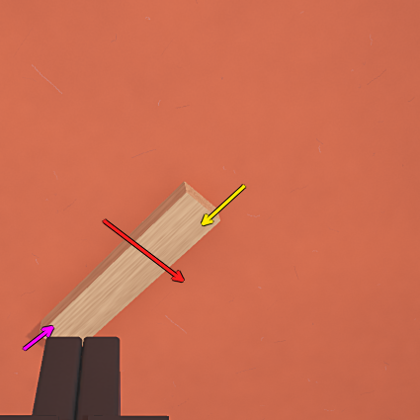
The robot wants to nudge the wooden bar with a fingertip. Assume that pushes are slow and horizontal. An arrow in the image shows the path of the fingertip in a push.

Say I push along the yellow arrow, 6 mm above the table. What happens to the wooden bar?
It slides along with almost no turn.
